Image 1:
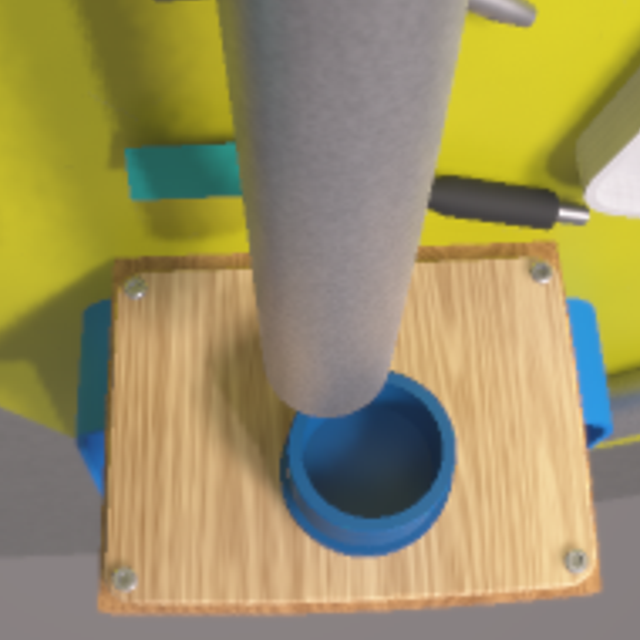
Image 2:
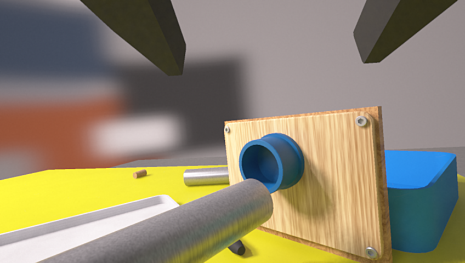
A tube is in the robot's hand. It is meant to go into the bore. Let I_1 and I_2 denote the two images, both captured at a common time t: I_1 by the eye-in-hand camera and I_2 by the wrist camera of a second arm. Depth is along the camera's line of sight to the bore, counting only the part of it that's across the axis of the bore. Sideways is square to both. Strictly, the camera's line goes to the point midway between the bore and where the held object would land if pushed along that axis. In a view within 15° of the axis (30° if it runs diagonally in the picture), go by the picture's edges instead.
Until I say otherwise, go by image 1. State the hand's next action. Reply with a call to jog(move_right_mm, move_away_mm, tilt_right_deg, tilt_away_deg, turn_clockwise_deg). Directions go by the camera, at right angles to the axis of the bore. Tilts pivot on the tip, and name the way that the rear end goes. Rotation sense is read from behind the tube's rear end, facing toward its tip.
jog(12.1, -12.3, 0, 0, 0)
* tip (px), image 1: [327, 356]
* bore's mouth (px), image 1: [372, 448]
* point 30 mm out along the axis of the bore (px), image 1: [383, 407]
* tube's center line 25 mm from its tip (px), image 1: [329, 307]
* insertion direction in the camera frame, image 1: [0.10, 0.46, 0.88]
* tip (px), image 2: [254, 200]
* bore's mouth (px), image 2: [258, 167]
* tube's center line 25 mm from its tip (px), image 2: [223, 216]
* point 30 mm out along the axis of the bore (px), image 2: [226, 179]
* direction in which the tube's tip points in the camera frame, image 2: [0.69, -0.11, 0.72]
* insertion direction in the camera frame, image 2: [0.69, -0.11, 0.72]
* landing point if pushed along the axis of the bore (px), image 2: [273, 191]
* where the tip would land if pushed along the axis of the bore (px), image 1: [325, 386]
